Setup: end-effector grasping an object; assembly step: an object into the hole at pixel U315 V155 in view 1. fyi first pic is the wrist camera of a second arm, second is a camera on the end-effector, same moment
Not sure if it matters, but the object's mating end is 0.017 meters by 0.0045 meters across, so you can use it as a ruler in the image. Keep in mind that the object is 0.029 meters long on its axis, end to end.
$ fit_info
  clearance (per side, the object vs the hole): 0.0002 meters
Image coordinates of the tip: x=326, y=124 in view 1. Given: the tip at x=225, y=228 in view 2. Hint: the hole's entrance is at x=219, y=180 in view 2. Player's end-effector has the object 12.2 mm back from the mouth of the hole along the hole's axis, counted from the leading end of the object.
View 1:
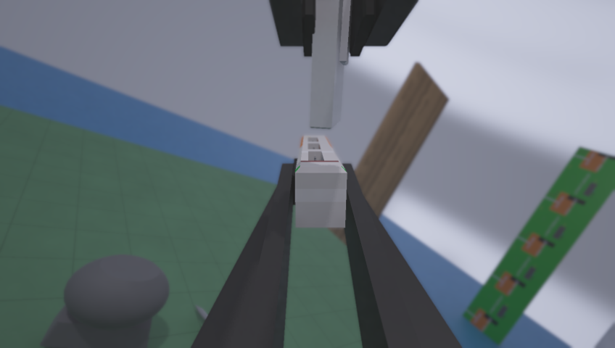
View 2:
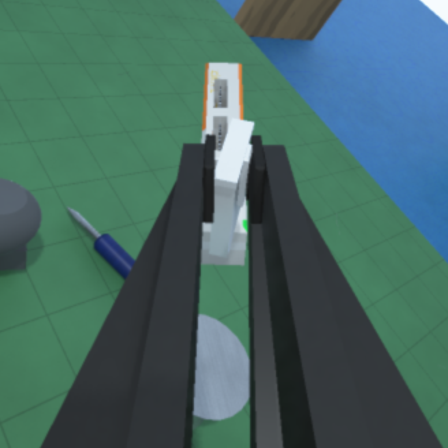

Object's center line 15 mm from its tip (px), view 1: x=330, y=53
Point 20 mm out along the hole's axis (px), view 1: x=315, y=93
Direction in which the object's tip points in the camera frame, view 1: [-0.04, 0.96, 0.28]
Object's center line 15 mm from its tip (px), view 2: x=230, y=190
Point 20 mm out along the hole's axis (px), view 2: x=220, y=131
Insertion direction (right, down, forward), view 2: [0.00, 0.71, 0.71]
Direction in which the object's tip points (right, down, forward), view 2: [-0.03, 0.68, 0.73]
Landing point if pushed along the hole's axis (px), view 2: x=224, y=257
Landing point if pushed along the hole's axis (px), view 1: x=325, y=176
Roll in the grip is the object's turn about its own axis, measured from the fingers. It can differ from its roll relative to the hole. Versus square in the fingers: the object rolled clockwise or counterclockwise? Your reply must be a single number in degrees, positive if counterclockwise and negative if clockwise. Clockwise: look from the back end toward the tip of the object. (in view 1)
-13
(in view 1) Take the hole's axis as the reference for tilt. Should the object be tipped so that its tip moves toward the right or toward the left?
Its tip should move toward the right.
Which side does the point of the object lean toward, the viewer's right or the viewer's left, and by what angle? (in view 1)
The viewer's left, 2°
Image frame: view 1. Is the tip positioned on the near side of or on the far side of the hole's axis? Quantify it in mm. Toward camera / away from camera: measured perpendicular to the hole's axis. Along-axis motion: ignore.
28.1 mm to the near side
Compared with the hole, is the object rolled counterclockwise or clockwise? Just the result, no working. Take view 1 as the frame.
Clockwise
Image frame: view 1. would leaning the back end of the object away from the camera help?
yes
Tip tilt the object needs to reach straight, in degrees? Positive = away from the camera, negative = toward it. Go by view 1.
-2°
